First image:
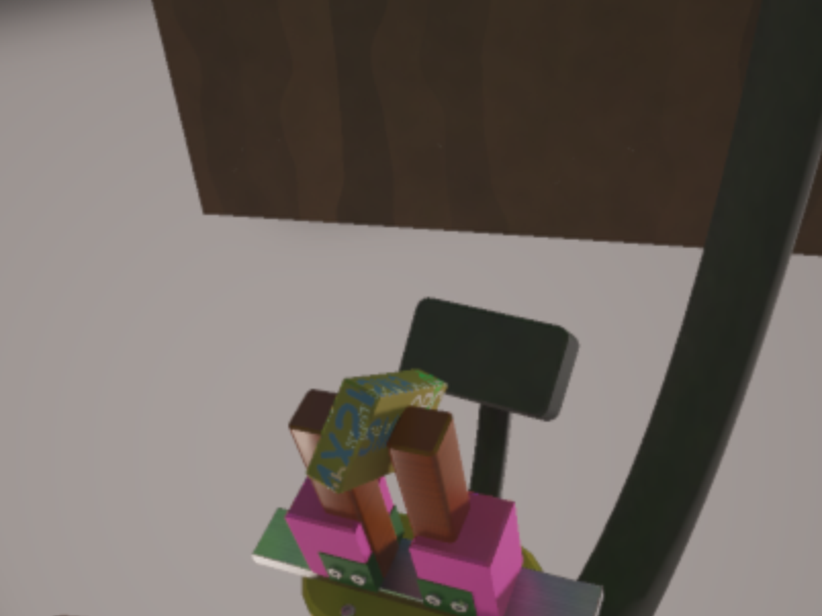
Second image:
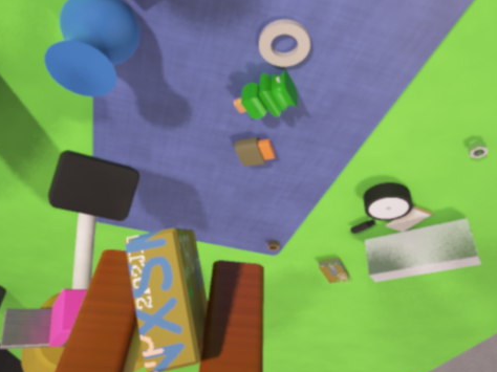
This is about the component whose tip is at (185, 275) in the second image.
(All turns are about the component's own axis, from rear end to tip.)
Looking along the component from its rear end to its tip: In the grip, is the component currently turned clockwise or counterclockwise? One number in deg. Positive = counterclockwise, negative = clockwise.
17.2
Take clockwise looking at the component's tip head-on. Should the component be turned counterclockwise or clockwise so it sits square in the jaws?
Counterclockwise
